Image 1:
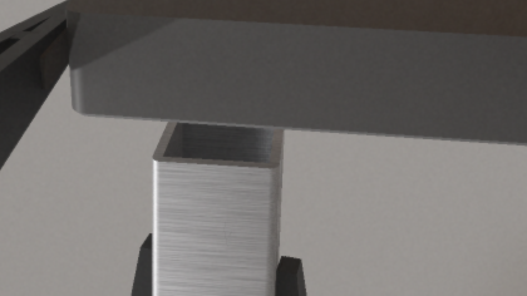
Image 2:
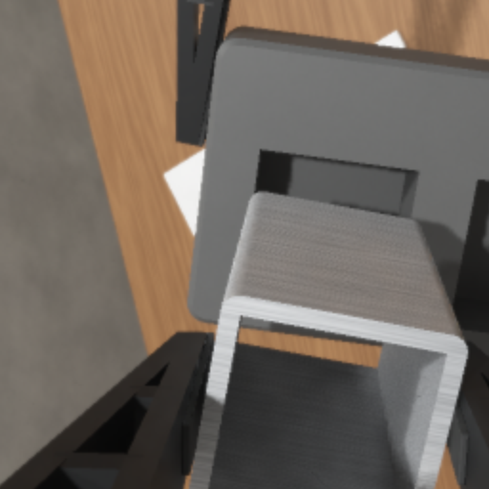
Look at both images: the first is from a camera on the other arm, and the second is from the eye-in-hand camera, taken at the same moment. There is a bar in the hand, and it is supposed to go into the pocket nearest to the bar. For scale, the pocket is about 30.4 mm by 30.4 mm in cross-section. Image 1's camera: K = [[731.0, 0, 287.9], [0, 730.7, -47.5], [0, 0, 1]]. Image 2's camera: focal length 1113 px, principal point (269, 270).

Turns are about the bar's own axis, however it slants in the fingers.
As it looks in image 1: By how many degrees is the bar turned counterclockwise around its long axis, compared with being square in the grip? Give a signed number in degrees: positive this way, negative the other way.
+9.2
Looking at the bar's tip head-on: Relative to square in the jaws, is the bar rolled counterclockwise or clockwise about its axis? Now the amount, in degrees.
9.2 degrees counterclockwise
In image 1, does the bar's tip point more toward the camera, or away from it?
Toward
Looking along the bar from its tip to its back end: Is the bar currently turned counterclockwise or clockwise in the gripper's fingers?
Counterclockwise
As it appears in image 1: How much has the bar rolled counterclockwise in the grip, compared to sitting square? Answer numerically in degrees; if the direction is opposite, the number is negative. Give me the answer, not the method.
+9.2
